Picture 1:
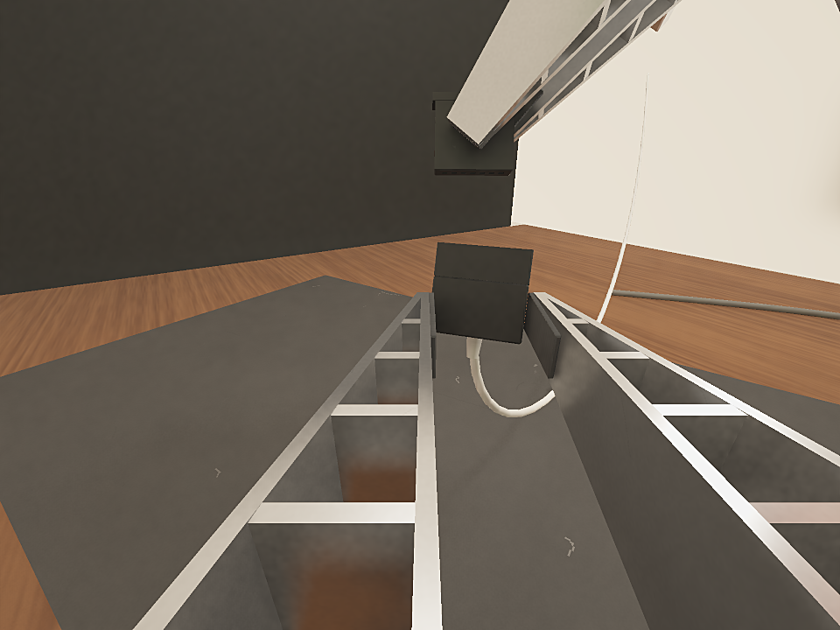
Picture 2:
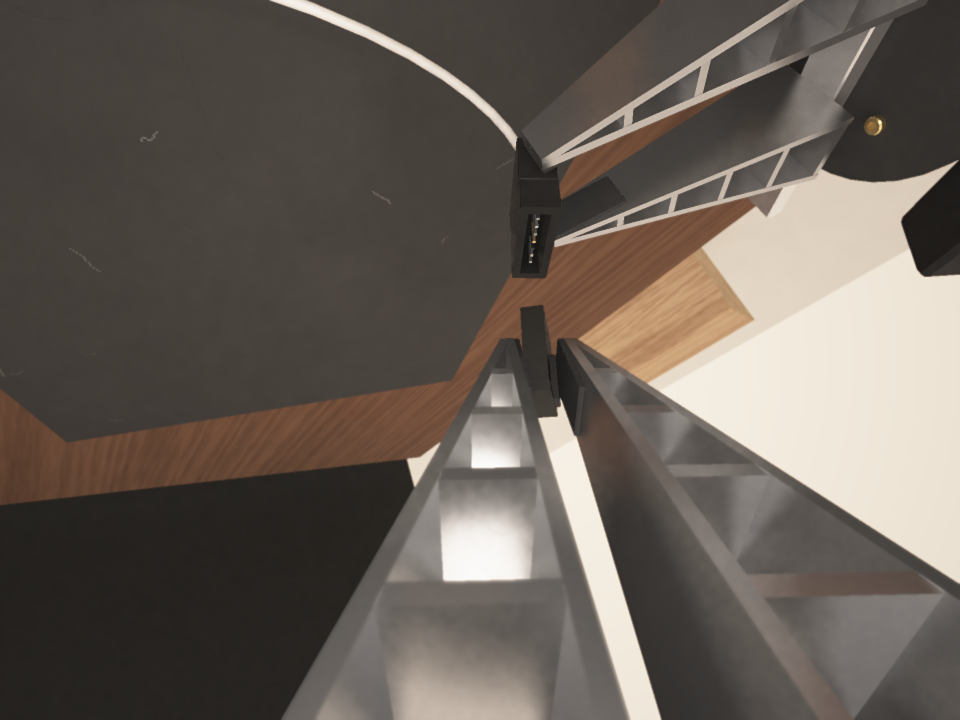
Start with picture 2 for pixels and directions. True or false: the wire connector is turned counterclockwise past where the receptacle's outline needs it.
True
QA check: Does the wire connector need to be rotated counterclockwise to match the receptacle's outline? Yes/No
No
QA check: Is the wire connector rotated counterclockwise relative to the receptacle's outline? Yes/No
Yes
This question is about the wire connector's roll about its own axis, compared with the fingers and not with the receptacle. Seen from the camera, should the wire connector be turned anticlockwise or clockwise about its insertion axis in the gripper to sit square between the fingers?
Clockwise
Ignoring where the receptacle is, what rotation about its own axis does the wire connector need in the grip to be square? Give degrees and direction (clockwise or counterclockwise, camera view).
13.9° clockwise
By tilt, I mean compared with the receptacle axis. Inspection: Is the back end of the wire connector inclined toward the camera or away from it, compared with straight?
The back end is inclined 5.6° away from the camera.
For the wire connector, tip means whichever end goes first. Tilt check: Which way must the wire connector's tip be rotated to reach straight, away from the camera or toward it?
The tip must be rotated 5.6° away from the camera.
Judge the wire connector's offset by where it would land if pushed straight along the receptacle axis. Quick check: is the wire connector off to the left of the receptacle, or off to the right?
It's off to the left.
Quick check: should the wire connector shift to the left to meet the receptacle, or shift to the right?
It should shift to the right.
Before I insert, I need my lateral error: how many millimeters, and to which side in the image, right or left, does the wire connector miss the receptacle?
1 mm, left
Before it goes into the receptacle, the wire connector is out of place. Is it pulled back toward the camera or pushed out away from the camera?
Pushed out
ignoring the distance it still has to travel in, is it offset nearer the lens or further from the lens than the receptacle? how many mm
further from the lens, 6 mm
